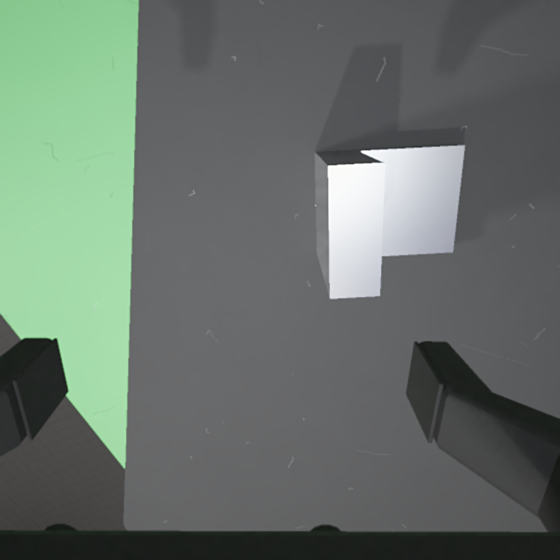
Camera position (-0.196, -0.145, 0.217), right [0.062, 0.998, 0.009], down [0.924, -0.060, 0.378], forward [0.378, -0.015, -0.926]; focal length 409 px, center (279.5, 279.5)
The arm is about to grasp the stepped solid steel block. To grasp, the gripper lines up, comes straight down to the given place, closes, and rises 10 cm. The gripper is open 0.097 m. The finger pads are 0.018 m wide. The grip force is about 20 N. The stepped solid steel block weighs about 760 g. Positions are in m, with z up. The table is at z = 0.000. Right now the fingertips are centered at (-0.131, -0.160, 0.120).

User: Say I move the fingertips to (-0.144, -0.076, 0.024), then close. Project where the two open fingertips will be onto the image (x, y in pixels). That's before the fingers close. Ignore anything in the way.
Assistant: (325, 219) and (525, 221)

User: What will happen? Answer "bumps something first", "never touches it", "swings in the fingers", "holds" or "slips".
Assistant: bumps something first

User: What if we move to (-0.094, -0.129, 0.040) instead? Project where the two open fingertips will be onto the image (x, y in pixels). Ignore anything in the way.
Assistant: (223, 332) and (419, 334)

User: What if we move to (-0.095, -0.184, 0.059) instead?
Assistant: (95, 360) and (310, 362)

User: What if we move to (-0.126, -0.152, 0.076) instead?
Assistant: (143, 310) and (394, 313)

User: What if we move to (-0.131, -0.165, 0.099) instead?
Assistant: (78, 330) and (375, 333)

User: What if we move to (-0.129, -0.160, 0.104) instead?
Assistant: (88, 343) and (394, 346)
